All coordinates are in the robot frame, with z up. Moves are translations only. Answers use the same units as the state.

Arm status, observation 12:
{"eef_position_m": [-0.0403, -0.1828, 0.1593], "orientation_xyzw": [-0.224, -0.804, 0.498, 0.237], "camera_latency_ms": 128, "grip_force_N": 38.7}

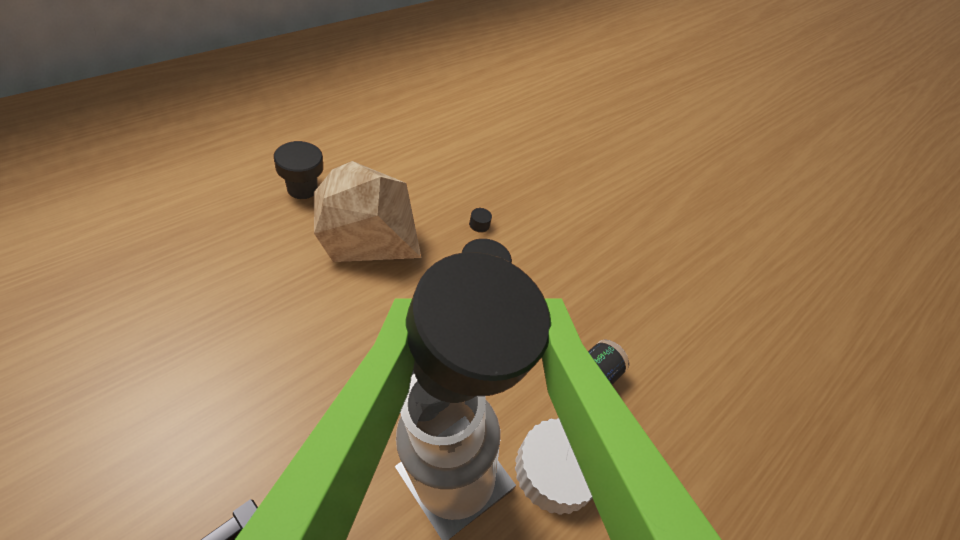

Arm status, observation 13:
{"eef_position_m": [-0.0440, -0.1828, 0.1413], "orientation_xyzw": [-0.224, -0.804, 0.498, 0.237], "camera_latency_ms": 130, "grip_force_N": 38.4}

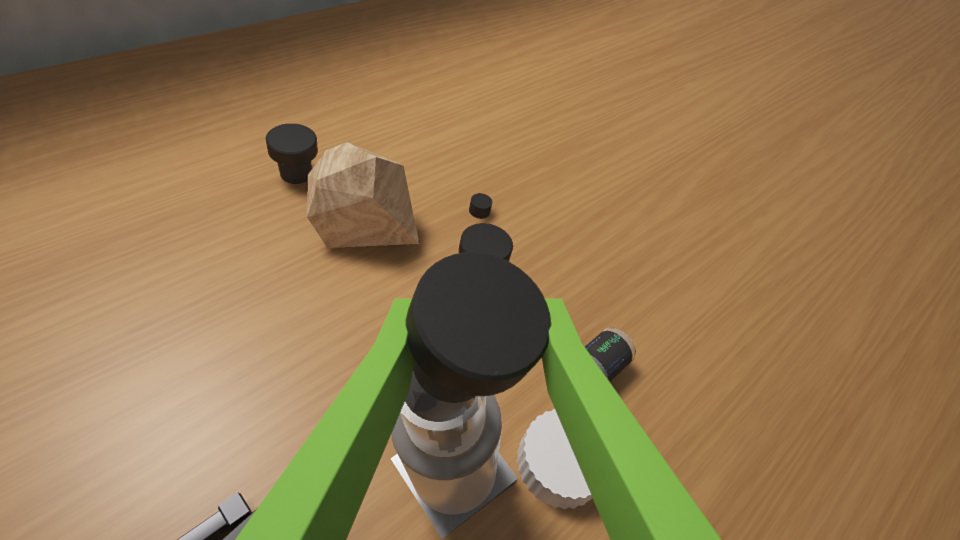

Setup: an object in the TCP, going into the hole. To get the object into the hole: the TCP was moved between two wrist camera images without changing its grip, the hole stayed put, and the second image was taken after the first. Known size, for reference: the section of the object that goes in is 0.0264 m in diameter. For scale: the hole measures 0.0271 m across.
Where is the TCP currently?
[-0.0440, -0.1828, 0.1413]
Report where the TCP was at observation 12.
[-0.0403, -0.1828, 0.1593]
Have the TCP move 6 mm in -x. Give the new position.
[-0.0500, -0.1828, 0.1413]
